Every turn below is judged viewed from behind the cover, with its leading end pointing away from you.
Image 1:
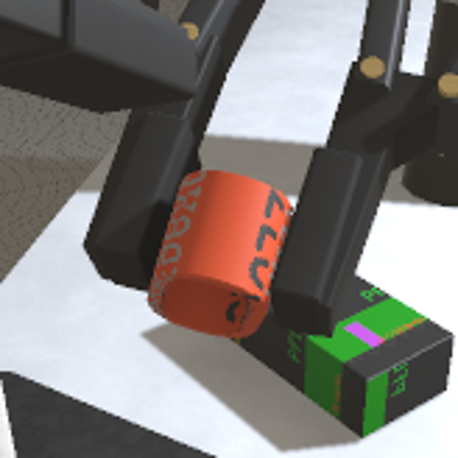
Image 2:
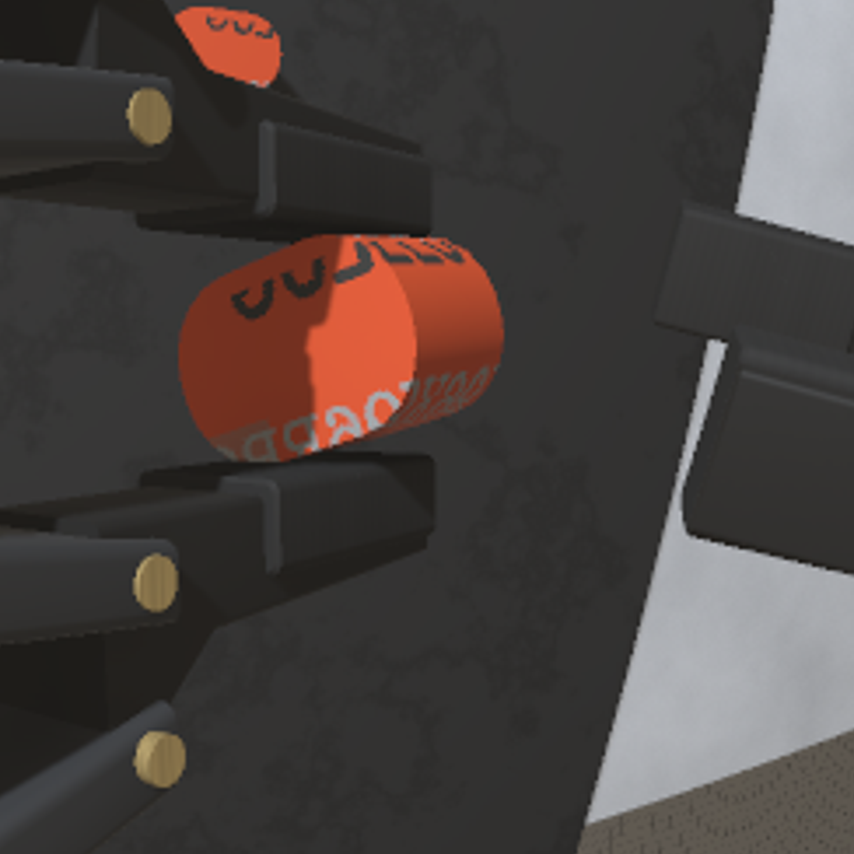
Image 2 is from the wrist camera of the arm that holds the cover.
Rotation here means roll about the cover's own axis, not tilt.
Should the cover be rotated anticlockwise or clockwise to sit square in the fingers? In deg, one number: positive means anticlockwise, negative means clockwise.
-17

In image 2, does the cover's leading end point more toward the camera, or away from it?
away

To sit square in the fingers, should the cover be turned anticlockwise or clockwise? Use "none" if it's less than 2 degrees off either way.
clockwise
